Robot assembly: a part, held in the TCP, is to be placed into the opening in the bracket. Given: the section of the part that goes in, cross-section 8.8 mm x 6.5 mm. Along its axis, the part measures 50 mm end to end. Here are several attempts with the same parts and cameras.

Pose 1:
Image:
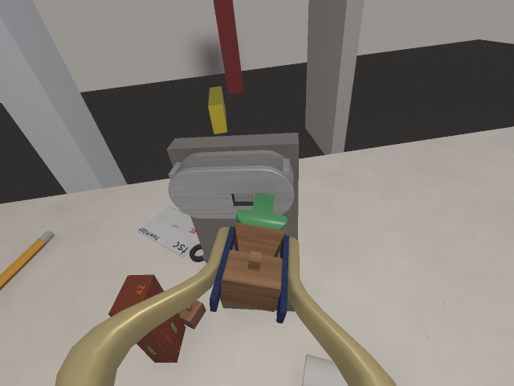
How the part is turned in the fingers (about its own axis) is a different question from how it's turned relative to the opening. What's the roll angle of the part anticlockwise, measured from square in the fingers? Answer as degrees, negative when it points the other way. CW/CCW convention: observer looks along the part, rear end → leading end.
0
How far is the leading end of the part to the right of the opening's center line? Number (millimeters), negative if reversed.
+10.2
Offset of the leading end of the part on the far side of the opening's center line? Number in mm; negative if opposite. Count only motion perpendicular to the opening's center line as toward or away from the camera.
-3.2
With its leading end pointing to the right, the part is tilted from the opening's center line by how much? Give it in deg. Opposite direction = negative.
+2
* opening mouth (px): (242, 200)
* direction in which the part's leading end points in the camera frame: [0.12, -0.61, 0.78]

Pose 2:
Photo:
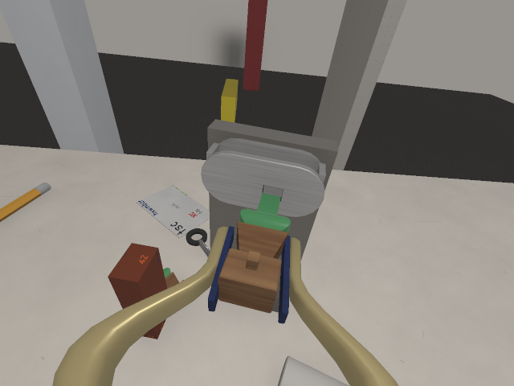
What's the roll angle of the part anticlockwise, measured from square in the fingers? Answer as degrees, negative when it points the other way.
0
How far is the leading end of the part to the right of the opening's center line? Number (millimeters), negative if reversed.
+0.1
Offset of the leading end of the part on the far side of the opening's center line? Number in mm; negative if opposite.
-0.2
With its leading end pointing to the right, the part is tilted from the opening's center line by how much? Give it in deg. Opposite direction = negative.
0
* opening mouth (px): (272, 193)
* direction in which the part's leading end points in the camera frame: [0.20, -0.60, 0.78]

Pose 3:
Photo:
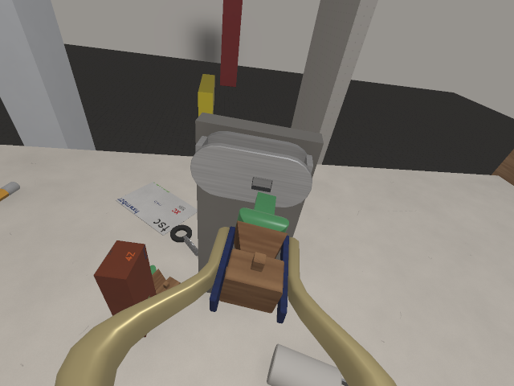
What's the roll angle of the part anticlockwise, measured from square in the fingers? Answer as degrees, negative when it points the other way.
-7
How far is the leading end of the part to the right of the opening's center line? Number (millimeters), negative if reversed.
+3.0
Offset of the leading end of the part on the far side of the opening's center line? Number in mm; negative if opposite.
+0.8
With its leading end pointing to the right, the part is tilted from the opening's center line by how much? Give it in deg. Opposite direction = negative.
+1
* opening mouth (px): (261, 184)
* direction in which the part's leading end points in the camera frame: [0.13, -0.61, 0.78]

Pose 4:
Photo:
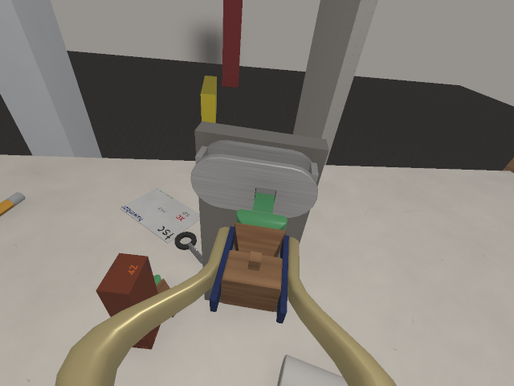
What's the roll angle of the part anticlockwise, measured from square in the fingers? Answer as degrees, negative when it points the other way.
0
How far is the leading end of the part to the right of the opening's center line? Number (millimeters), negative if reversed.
0.0
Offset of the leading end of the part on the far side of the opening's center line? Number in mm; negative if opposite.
0.0
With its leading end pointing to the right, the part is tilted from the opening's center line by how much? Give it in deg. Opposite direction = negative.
0
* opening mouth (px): (265, 195)
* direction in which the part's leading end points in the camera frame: [0.12, -0.61, 0.78]

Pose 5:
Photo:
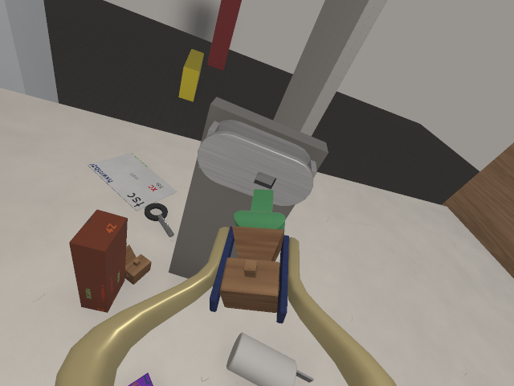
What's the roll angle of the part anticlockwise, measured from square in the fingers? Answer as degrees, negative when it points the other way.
+7
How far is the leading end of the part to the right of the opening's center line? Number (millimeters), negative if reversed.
+0.6
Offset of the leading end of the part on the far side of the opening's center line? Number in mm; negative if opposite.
-2.3
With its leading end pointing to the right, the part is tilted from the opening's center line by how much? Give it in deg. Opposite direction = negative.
-1
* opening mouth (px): (264, 180)
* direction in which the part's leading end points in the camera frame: [0.12, -0.71, 0.70]

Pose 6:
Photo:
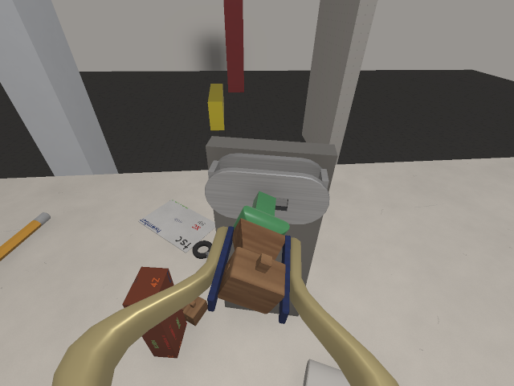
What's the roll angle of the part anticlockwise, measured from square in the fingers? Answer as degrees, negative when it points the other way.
-18
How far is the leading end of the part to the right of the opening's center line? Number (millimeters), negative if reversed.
-6.4
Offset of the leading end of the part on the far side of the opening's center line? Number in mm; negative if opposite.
-4.7
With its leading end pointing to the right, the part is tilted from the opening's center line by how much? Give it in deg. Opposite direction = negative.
0
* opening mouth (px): (277, 204)
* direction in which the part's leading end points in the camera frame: [0.12, -0.61, 0.78]

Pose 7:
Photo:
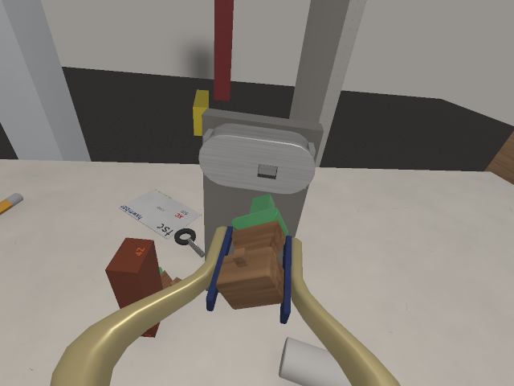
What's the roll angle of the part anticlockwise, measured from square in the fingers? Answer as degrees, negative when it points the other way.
+29
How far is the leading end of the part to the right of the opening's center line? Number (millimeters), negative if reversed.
-0.2
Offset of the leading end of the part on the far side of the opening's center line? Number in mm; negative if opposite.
+5.2
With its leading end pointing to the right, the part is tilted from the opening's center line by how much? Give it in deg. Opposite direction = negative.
+2
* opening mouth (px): (267, 171)
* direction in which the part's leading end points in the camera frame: [0.11, -0.57, 0.82]

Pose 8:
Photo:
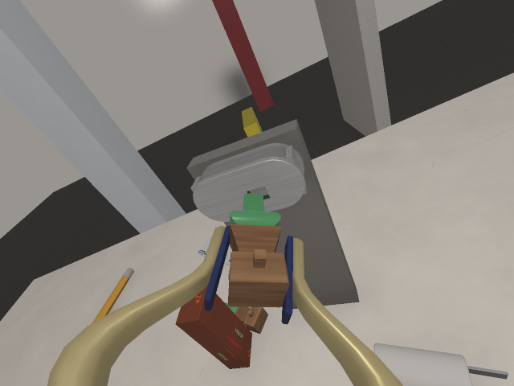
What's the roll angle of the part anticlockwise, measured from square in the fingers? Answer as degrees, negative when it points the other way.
0
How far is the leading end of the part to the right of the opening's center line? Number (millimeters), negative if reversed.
-2.2
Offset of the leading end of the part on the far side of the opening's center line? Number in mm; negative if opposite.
-3.6
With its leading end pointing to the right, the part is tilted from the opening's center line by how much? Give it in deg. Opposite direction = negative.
-9
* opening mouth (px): (258, 194)
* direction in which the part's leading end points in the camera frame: [-0.04, -0.60, 0.80]
